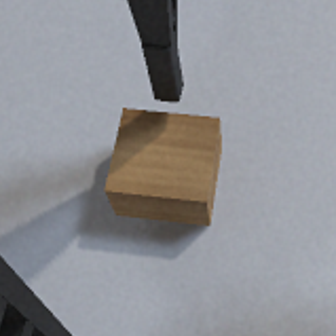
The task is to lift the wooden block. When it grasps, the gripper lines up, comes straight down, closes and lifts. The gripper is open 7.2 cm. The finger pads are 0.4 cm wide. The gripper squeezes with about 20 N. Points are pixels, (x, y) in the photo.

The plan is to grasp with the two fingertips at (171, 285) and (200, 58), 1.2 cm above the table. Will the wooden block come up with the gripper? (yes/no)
yes
